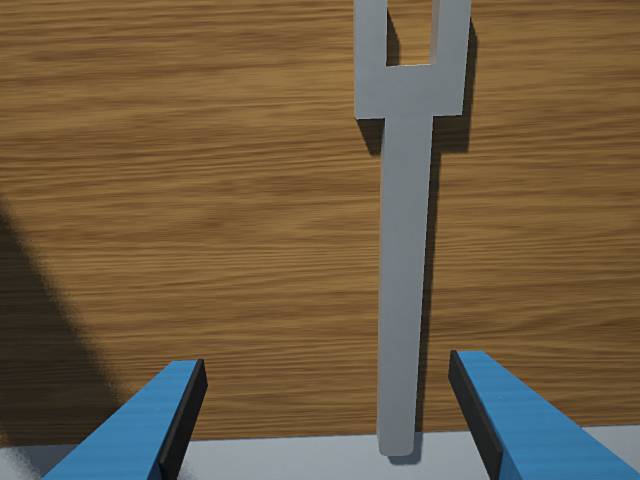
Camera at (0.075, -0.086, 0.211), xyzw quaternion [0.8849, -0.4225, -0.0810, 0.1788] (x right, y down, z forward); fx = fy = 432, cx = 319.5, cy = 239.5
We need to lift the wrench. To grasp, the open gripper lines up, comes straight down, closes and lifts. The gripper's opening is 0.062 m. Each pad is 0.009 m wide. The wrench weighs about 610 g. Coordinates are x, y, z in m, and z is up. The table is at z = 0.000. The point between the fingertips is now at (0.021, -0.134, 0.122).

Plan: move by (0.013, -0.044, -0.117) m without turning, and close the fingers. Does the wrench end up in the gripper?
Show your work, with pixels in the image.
Open fingertips: (342, 249) and (461, 245)
Their height above the table: 0.005 m
Way in: clear.
The fingers overlap it by 0.007 m from their tips.
Width at the pads: 0.020 m
Once gripped, the pads press on it head-on.
Weight: about 610 g
Center of mass: (401, 248), 0.000 m horizontally from the middle of where it's gripped
The pads can hold that.
Answer: Yes

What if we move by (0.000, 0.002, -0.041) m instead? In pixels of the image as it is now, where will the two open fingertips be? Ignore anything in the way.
(230, 289) and (411, 283)

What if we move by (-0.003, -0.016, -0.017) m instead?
(257, 365) and (463, 359)

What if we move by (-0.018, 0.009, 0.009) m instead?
(123, 425) and (378, 417)

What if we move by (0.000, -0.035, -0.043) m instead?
(313, 340) and (482, 335)
